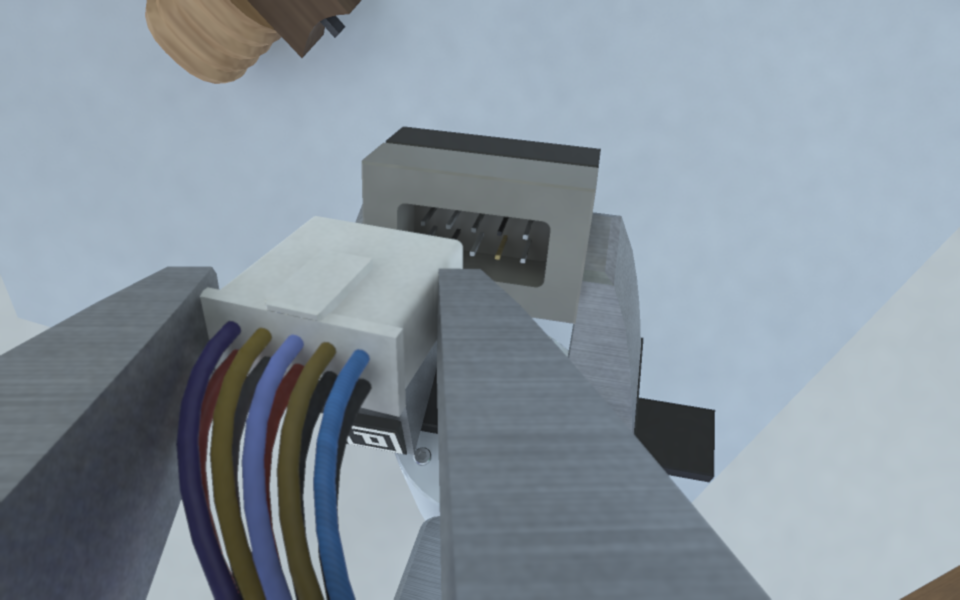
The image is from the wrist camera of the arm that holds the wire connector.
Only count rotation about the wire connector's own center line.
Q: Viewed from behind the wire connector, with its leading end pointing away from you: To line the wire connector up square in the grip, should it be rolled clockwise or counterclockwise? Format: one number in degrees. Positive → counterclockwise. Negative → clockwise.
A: -1
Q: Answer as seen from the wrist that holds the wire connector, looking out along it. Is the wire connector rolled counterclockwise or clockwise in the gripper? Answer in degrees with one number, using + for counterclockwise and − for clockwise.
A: 1
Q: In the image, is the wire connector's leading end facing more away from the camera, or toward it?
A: Away
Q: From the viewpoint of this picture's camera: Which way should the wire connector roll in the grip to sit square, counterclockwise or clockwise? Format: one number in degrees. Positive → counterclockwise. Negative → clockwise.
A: -1
